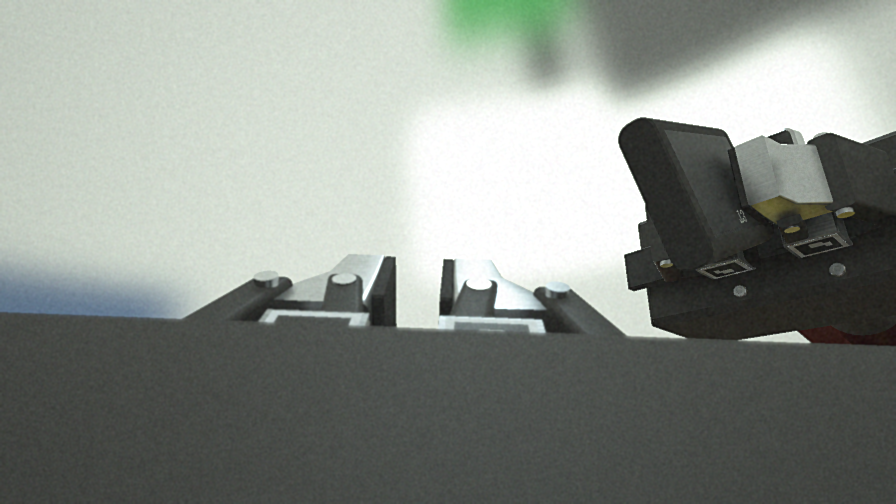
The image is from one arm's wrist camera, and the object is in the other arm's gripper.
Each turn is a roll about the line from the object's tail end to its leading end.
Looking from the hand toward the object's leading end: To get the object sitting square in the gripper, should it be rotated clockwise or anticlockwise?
Anticlockwise

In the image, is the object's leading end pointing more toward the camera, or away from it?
Toward
